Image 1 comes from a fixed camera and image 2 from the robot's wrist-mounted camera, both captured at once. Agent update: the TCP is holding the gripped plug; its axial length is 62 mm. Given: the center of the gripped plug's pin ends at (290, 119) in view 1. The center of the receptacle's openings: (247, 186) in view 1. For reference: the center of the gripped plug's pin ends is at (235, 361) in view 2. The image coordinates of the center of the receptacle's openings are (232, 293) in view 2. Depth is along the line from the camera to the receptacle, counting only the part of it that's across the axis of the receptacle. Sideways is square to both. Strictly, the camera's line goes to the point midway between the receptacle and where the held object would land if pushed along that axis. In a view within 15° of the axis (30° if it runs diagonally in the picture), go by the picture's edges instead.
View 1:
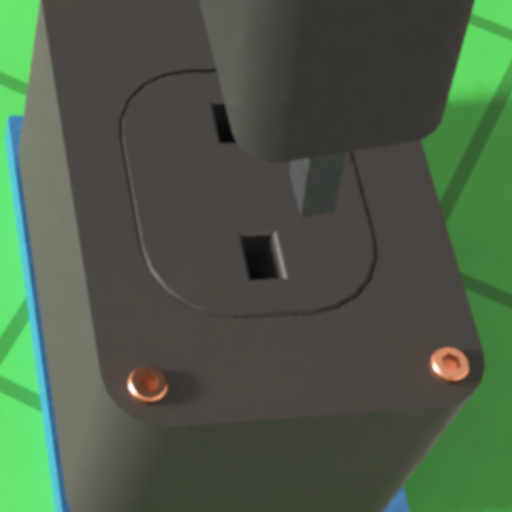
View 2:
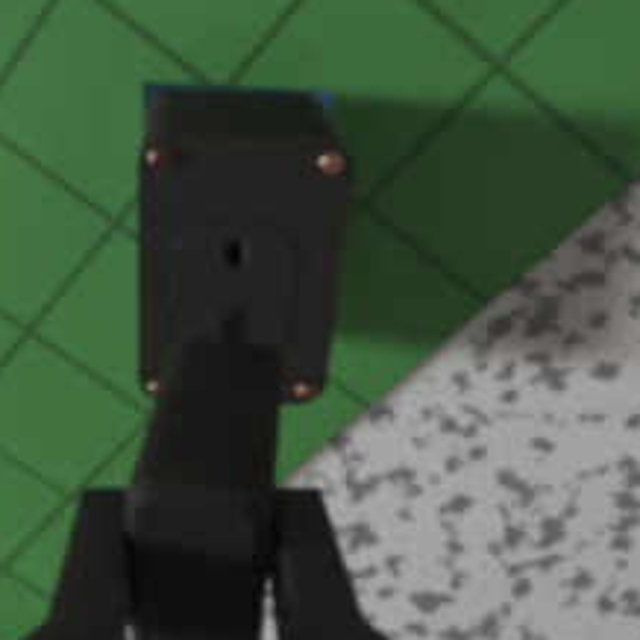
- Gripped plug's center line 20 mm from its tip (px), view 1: (304, 11)
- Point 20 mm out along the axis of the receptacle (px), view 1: (281, 94)
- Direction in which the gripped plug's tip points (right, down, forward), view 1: [0.04, 0.47, 0.88]
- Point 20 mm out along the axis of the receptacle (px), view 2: (238, 338)
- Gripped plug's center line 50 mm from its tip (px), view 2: (204, 530)
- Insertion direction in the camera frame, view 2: [0.00, -0.43, 0.90]
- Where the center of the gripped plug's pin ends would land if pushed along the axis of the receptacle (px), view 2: (230, 311)
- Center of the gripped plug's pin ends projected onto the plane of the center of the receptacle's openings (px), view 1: (251, 219)
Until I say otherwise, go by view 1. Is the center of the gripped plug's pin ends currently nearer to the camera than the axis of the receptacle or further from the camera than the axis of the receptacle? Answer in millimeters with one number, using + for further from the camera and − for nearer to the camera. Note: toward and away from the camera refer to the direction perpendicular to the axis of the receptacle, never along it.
-5
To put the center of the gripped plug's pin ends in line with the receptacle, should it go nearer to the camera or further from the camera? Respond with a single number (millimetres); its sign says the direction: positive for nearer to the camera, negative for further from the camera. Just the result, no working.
-5
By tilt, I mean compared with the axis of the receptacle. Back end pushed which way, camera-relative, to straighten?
Away from the camera.
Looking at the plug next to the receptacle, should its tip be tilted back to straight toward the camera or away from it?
Its tip should be tilted back toward the camera.
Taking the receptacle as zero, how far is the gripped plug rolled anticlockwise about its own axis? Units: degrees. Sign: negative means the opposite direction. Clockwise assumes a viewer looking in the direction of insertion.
1
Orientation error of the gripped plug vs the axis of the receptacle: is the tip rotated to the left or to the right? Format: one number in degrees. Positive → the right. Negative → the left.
8
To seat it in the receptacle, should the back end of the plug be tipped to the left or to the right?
right
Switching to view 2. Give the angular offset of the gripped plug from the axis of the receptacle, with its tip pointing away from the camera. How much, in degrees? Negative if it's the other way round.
1
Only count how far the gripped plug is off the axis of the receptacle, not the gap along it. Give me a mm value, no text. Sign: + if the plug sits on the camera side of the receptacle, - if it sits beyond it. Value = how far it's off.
-5
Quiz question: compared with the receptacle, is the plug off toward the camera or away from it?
Away from it
